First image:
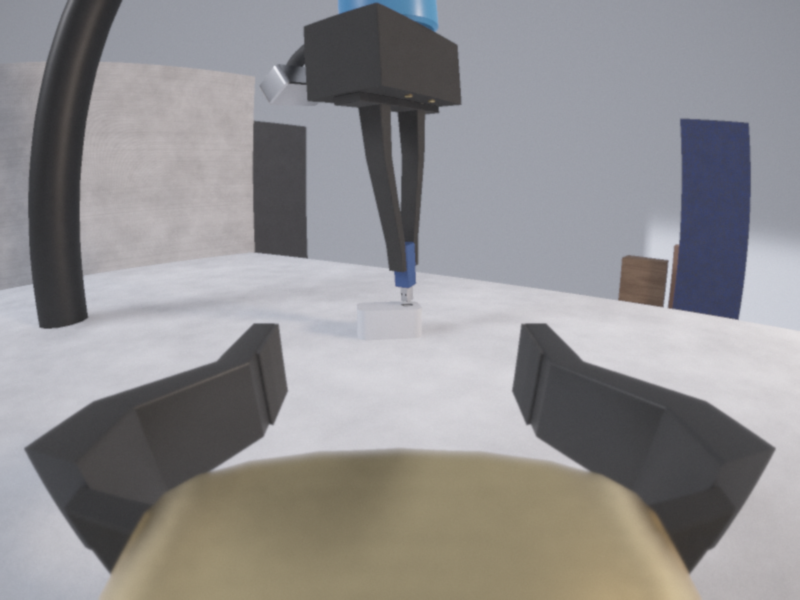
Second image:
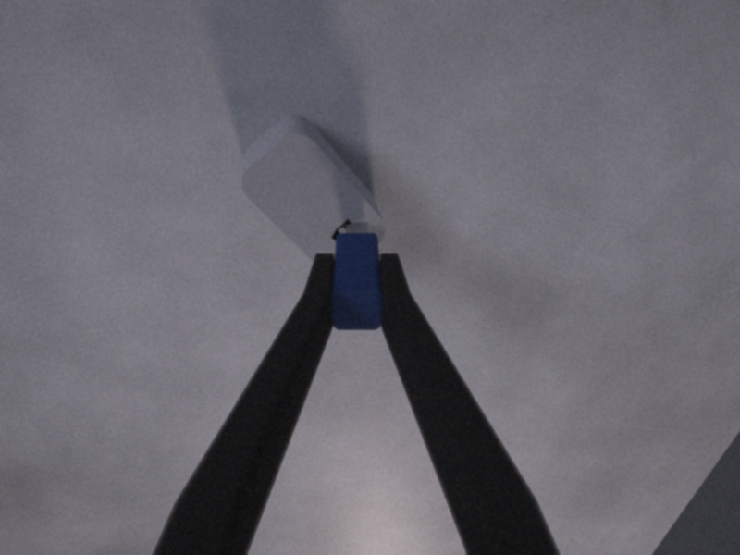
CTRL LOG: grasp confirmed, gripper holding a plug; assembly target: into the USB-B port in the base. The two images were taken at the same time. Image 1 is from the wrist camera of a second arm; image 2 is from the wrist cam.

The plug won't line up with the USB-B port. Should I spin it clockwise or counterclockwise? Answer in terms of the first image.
Spin it 38° counterclockwise.
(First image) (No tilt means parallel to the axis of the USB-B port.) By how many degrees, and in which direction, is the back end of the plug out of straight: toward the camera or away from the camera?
7°, toward the camera
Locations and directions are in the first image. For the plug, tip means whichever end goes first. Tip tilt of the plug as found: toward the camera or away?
As found, the tip is tilted 7° away from the camera.
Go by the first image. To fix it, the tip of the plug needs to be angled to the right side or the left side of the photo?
It needs to be angled to the left side.
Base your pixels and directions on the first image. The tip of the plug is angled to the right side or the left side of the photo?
It is angled to the right side.
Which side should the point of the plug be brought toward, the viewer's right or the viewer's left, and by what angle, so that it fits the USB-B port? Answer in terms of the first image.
The viewer's left, 3°
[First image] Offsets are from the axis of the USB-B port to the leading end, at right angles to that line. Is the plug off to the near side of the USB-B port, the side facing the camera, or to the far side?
far
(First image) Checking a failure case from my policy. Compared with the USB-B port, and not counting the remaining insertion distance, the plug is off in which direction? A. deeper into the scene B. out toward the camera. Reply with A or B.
A
